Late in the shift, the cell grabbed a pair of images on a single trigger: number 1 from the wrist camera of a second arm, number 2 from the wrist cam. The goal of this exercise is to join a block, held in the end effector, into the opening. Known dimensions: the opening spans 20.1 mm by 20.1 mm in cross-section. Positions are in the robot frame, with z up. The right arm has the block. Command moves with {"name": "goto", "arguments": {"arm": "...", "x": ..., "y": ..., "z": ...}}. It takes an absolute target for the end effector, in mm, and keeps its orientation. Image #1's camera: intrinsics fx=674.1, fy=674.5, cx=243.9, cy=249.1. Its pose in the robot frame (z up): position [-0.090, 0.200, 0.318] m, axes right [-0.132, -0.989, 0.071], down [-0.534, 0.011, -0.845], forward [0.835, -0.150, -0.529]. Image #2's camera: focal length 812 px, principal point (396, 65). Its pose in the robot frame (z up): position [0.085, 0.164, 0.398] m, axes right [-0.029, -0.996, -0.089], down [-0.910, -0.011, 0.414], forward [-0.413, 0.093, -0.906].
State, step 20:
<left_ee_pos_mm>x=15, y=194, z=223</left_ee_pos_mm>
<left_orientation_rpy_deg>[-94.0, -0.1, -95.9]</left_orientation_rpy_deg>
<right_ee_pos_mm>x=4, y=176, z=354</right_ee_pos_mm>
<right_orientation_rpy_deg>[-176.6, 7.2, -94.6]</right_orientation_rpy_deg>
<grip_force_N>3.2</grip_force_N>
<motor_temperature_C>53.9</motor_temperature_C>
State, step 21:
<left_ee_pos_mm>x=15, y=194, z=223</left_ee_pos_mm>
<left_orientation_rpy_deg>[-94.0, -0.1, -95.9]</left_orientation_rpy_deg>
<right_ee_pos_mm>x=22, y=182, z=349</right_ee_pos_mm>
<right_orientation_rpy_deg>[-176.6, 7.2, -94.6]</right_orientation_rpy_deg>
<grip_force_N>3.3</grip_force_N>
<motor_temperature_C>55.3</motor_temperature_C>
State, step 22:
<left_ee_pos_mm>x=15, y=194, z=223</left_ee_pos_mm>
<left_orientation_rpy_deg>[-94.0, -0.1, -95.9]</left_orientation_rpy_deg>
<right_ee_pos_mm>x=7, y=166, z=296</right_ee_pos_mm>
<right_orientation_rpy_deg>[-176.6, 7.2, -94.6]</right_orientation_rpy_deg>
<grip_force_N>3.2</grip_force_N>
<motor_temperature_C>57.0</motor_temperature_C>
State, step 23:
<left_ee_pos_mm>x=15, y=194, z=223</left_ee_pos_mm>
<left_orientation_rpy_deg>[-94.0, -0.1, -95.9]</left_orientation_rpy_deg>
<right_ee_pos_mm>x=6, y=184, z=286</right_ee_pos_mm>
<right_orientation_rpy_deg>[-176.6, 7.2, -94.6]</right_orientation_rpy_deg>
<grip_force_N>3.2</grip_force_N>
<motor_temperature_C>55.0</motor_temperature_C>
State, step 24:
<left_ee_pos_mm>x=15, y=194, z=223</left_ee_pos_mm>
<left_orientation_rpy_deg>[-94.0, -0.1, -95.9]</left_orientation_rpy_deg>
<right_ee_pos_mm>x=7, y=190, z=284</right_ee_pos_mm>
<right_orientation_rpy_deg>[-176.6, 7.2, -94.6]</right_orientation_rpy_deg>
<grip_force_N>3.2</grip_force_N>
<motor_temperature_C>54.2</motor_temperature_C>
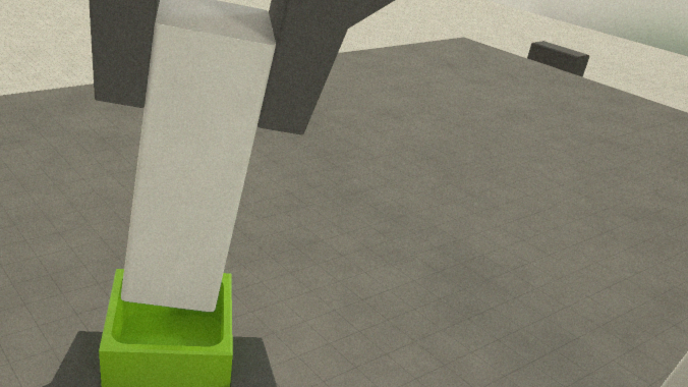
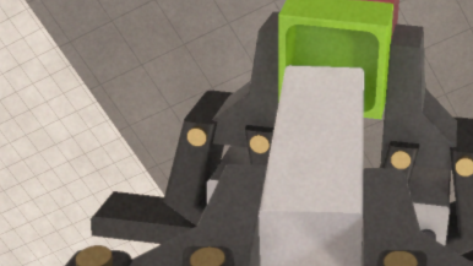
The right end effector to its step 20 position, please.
{"name": "goto", "arguments": {"arm": "right", "x": 4, "y": 176, "z": 354}}
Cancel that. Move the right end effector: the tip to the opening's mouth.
{"name": "goto", "arguments": {"arm": "right", "x": 10, "y": 190, "z": 275}}
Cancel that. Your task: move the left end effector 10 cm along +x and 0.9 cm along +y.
{"name": "goto", "arguments": {"arm": "left", "x": 115, "y": 203, "z": 223}}
